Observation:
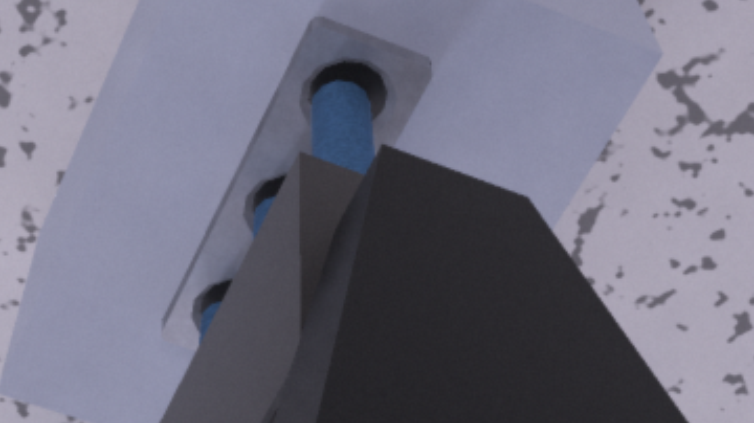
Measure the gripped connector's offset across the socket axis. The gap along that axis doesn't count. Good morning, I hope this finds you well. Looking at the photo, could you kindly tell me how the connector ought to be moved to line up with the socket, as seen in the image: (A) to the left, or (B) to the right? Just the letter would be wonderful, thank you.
B
